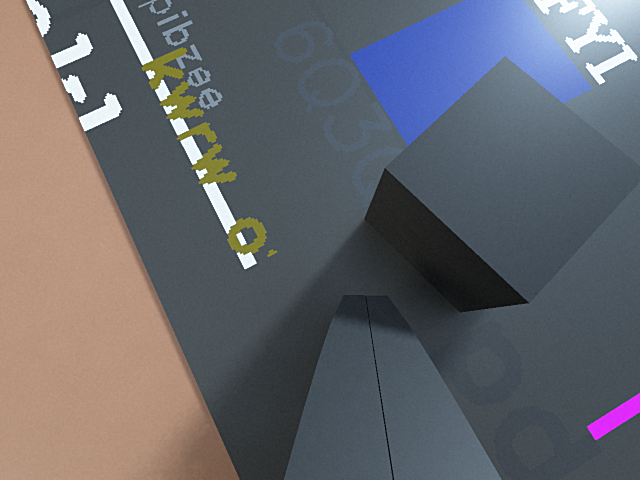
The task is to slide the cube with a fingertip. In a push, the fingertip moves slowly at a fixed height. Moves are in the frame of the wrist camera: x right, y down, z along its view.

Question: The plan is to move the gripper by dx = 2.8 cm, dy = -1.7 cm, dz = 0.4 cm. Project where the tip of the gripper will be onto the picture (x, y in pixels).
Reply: [478, 240]

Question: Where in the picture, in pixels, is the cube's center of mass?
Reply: [479, 200]

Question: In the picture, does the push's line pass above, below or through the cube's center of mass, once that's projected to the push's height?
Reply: Below it

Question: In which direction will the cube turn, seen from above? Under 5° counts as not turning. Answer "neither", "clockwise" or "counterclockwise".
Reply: counterclockwise

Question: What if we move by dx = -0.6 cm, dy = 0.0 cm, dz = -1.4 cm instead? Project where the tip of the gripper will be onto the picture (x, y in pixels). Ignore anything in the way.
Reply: [341, 329]
